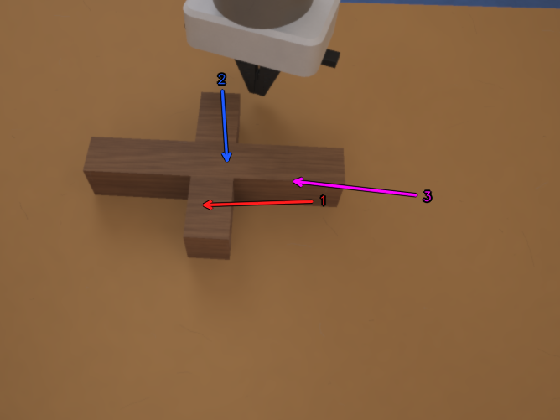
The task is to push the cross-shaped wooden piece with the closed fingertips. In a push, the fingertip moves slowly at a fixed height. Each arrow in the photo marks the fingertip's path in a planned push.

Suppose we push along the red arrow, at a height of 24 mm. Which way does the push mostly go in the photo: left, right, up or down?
left

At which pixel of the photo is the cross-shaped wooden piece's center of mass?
[214, 172]

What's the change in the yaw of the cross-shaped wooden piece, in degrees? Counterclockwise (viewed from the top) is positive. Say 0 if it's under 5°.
-19
